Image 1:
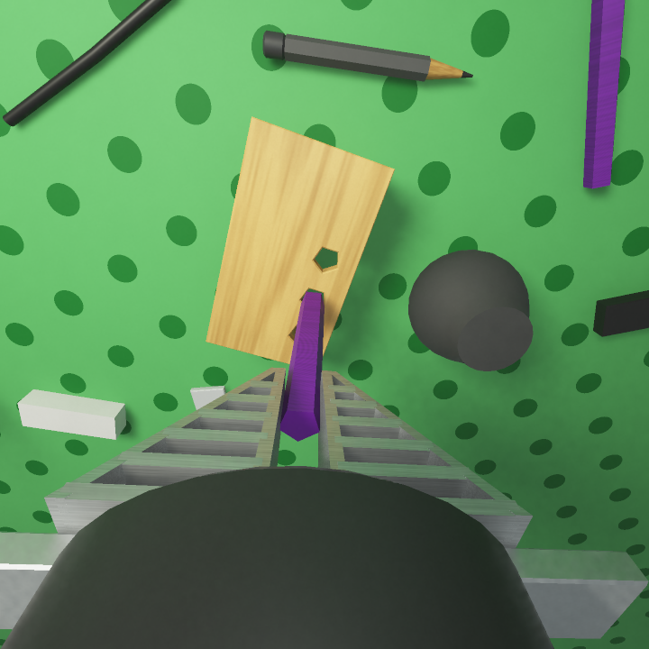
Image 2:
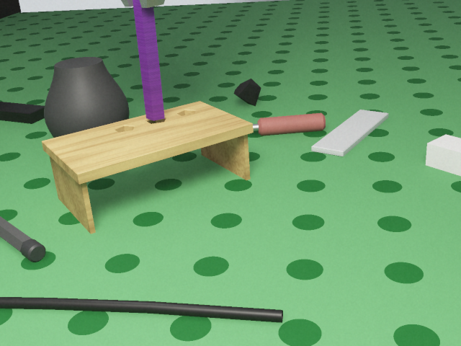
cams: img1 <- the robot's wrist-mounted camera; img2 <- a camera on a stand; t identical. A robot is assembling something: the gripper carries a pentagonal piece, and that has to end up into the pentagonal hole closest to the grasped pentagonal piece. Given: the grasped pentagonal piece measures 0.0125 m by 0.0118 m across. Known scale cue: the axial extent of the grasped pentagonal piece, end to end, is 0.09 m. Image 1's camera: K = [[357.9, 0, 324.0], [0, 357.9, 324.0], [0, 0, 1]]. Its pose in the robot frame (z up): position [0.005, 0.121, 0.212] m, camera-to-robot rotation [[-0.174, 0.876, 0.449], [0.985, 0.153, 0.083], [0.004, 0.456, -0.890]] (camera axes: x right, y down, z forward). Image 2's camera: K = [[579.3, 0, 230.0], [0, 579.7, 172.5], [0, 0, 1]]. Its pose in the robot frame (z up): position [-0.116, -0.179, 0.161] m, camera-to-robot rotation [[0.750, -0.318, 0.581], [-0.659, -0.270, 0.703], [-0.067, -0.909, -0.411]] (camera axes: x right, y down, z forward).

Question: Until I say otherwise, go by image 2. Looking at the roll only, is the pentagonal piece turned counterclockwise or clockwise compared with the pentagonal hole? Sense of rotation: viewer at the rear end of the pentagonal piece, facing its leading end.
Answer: counterclockwise

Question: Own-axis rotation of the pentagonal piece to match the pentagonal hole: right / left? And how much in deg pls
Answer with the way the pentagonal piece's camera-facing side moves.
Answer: left, 13.0°

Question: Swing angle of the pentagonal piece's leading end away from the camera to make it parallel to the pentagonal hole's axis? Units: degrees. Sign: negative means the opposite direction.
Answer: -0.7

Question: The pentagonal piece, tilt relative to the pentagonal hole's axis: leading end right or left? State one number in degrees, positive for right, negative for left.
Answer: -1.0

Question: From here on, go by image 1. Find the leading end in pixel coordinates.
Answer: [312, 301]

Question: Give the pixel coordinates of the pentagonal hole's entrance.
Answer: [313, 300]

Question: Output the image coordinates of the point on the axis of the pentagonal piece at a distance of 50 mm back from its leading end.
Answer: [307, 353]

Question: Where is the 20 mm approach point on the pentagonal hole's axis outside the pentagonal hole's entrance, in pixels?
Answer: [312, 317]

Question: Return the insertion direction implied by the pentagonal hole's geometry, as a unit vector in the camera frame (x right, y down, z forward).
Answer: [0.00, -0.46, 0.89]

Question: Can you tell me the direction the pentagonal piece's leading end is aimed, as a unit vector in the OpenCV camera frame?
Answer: [0.02, -0.46, 0.89]

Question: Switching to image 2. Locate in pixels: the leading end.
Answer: [156, 117]

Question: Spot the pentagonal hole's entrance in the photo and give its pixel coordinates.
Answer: [156, 120]

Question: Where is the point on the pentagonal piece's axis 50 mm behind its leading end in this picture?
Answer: [148, 40]

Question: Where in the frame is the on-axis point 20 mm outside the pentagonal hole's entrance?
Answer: [152, 90]

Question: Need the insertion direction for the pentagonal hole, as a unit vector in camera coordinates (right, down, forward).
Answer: [0.07, 0.91, 0.41]

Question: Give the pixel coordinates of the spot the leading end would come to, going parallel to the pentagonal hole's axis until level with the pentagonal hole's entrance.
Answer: [156, 120]

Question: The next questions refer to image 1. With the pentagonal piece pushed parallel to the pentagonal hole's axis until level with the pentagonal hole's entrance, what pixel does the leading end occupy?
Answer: [313, 300]
